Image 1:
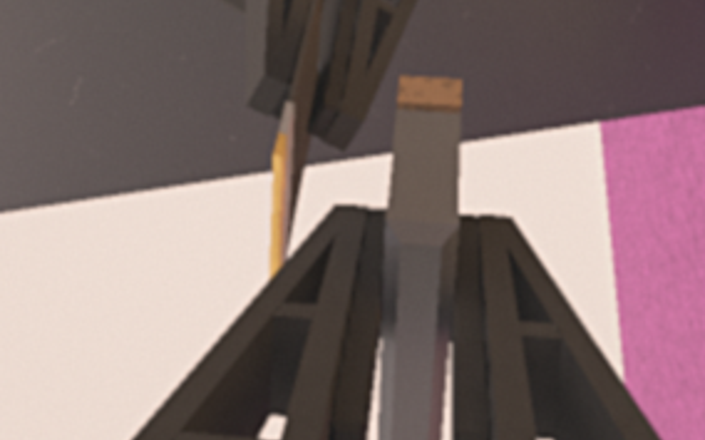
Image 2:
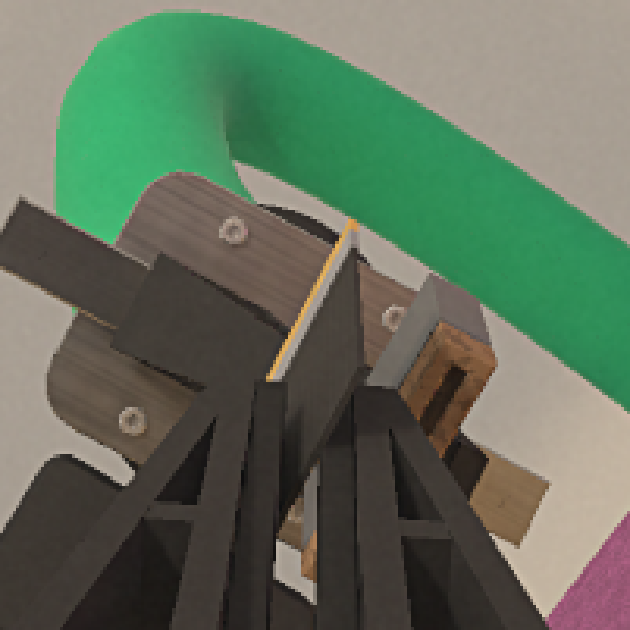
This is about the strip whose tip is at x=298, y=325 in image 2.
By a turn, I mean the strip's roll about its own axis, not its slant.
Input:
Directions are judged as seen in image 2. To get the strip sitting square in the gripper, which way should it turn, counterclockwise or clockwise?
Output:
counterclockwise
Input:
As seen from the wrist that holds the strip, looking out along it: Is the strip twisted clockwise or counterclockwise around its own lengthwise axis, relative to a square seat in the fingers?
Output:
clockwise
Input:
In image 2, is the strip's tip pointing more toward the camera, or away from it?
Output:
away
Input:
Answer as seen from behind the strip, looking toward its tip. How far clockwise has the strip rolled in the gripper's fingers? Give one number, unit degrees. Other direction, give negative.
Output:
23.5
